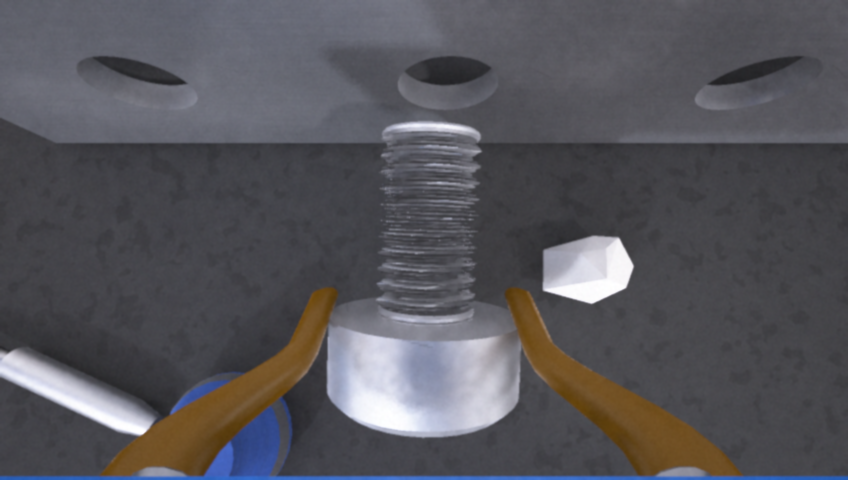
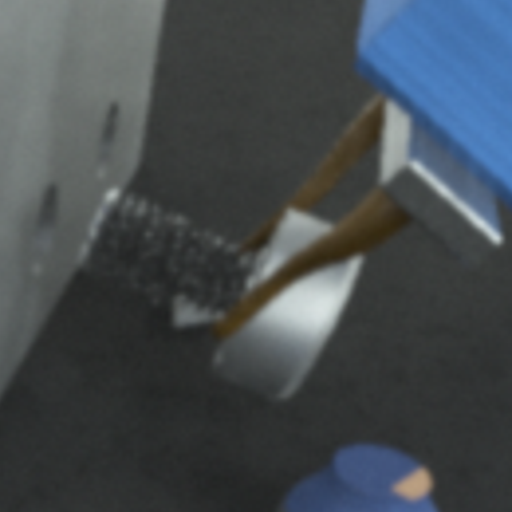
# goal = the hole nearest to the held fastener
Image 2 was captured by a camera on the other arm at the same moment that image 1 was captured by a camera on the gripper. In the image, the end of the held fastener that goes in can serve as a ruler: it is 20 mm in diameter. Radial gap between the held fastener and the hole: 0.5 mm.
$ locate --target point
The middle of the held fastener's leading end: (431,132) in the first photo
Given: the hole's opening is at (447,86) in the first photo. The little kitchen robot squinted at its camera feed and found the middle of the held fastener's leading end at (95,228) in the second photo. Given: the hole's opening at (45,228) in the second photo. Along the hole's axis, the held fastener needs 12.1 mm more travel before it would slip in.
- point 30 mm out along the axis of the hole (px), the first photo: (449,225)
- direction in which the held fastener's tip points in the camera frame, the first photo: [0.03, -1.00, -0.05]
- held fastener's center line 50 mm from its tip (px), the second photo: (312,318)
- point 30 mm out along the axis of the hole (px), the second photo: (176,252)
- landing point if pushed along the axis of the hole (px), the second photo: (42,218)
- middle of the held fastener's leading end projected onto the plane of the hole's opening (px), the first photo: (431,75)
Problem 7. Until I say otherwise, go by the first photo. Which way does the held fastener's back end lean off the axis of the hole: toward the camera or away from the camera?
away
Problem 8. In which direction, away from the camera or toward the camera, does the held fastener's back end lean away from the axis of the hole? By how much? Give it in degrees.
away, 12.1 degrees
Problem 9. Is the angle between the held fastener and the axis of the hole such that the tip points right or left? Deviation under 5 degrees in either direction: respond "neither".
neither
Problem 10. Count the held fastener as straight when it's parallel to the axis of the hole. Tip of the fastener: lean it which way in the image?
Left
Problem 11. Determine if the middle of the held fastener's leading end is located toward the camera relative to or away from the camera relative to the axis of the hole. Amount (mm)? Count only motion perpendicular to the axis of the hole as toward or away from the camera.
toward, 4.0 mm
